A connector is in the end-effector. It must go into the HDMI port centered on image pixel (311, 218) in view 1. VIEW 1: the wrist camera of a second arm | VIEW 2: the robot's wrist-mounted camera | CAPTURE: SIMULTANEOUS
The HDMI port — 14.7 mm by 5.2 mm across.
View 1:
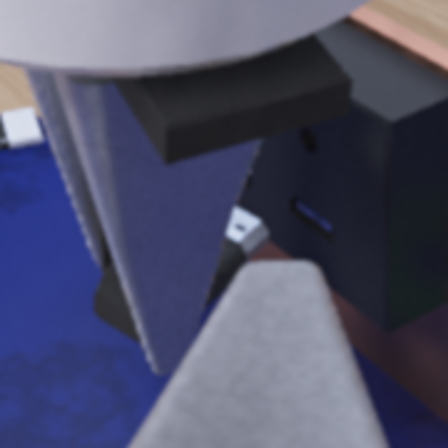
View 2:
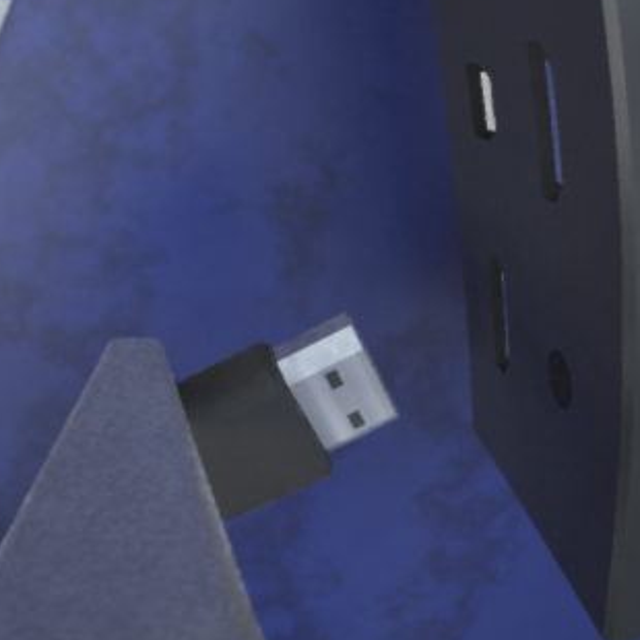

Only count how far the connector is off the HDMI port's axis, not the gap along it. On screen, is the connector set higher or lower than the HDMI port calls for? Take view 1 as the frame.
higher
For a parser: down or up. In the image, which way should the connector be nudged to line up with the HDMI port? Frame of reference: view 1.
down
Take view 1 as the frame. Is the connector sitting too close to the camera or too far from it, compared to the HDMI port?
Too close
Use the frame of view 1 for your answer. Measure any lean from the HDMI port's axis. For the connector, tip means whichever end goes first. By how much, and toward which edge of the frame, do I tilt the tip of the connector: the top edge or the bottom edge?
13° toward the bottom edge
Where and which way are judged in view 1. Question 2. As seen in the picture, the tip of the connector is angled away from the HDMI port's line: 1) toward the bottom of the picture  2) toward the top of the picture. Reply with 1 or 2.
2
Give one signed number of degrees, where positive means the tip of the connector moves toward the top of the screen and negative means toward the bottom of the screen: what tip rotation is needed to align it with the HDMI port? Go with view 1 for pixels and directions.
-13
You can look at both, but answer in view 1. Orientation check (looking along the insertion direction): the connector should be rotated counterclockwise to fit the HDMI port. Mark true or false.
True
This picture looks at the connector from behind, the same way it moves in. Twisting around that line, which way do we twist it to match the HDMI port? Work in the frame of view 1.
Counterclockwise.
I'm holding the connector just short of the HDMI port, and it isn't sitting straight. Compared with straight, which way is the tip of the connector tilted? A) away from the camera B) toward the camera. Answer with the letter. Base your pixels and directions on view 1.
A
